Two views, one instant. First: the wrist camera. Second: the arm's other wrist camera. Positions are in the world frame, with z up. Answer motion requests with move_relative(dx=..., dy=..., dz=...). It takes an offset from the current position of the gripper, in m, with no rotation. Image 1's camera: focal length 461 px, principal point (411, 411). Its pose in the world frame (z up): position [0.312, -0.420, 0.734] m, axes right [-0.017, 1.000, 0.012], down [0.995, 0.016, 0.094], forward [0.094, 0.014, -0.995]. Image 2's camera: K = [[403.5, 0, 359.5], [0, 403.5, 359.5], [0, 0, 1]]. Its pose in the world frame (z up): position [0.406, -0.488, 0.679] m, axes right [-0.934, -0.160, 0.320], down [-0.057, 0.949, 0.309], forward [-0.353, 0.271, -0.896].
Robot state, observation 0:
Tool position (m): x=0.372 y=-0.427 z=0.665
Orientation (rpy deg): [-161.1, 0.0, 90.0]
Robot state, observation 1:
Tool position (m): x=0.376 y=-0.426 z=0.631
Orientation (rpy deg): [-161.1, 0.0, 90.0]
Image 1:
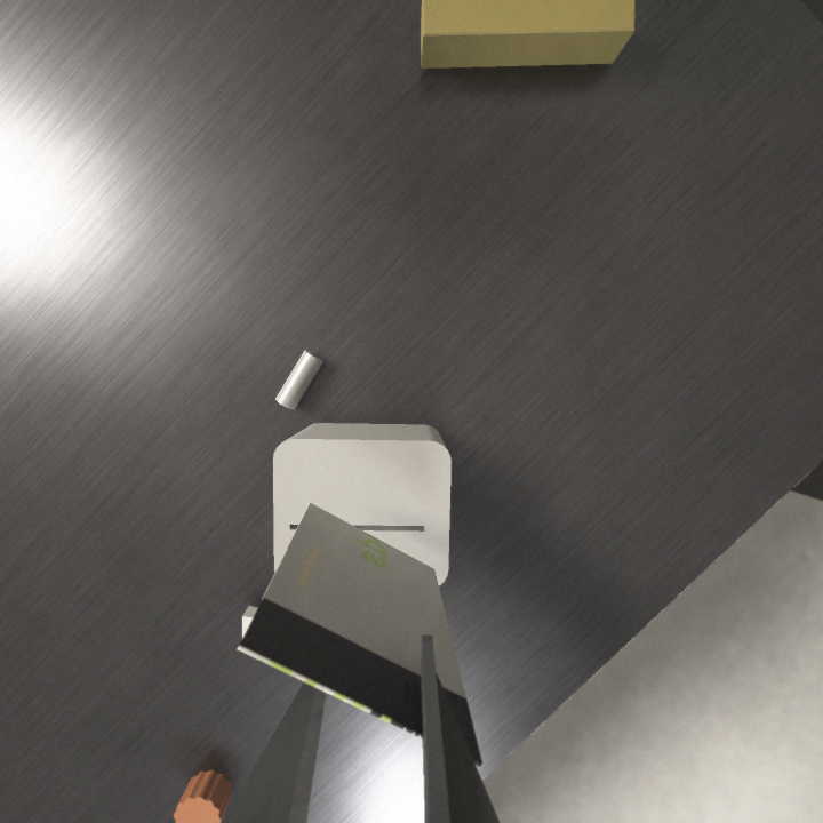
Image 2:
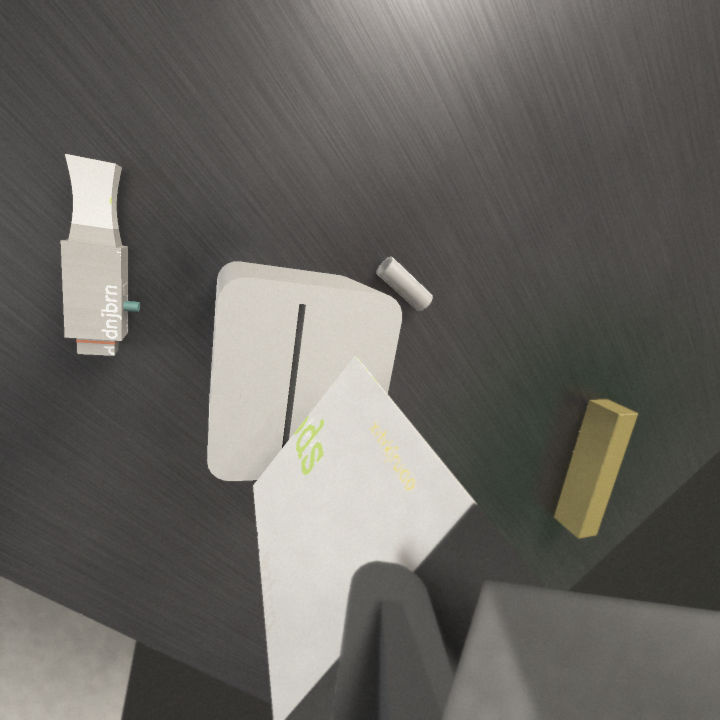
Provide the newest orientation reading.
[-161.1, 0.0, 90.0]
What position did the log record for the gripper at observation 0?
x=0.372 y=-0.427 z=0.665
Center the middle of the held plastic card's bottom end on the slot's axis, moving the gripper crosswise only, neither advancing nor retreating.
move_relative(dx=0.002, dy=-0.008, dz=0.000)
